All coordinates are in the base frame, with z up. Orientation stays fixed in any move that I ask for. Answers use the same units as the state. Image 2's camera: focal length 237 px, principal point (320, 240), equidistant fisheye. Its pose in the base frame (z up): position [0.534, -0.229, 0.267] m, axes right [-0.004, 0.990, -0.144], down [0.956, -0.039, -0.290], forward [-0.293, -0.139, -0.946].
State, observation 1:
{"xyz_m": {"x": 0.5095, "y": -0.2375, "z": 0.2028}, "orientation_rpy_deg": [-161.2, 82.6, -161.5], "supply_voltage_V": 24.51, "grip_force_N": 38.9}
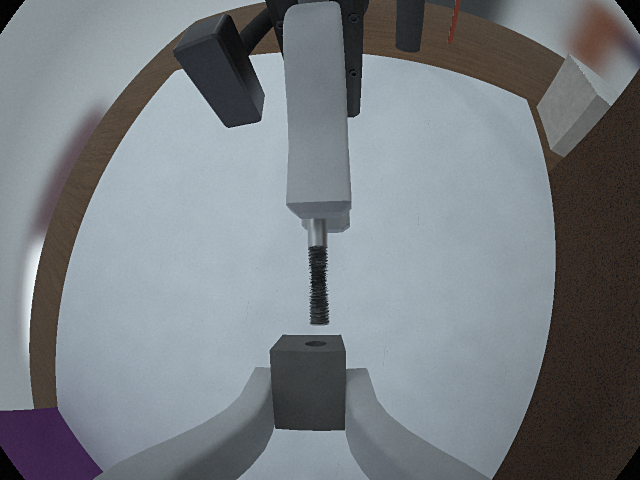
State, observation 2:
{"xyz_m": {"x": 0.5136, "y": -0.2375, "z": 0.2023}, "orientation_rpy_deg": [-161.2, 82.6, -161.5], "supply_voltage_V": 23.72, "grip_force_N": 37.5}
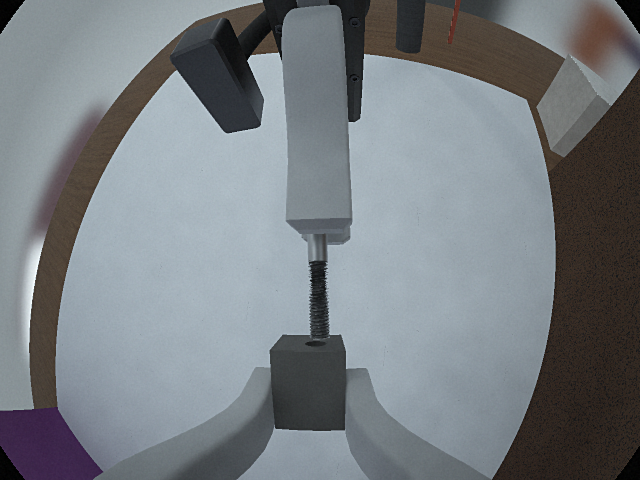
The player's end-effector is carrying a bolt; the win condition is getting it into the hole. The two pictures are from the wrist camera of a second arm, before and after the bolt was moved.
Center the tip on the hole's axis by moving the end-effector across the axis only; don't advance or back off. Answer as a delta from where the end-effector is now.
{"x": -0.0005, "y": -0.0019, "z": -0.0041}
